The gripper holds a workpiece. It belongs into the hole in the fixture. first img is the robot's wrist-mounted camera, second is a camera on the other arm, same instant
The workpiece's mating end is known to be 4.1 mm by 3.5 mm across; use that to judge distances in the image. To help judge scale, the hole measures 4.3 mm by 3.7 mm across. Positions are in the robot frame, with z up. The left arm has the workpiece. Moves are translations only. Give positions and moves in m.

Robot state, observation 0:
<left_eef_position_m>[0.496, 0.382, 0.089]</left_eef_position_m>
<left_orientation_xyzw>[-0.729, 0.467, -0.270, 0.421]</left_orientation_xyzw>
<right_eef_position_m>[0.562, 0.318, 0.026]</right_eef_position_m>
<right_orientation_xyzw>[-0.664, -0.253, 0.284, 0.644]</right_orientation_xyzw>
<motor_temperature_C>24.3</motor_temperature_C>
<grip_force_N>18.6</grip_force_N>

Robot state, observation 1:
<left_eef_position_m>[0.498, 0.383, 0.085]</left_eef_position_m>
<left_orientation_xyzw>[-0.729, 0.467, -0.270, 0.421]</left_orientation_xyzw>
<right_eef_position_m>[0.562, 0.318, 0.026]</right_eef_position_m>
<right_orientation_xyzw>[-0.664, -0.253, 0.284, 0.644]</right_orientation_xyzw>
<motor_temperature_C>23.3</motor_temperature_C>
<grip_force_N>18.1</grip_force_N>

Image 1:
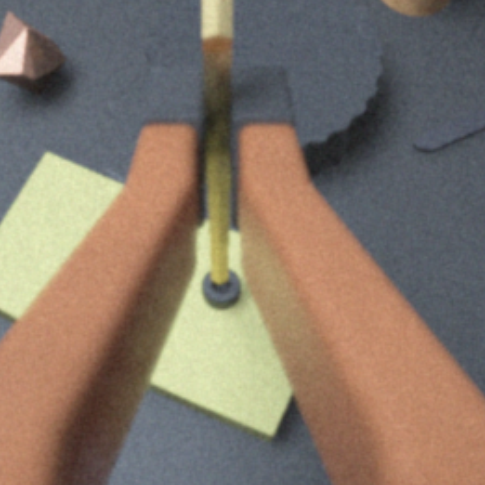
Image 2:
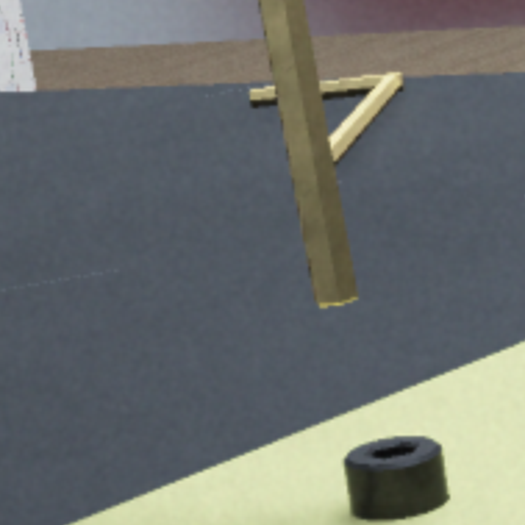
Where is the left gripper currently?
[0.498, 0.383, 0.085]
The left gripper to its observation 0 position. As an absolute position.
[0.496, 0.382, 0.089]
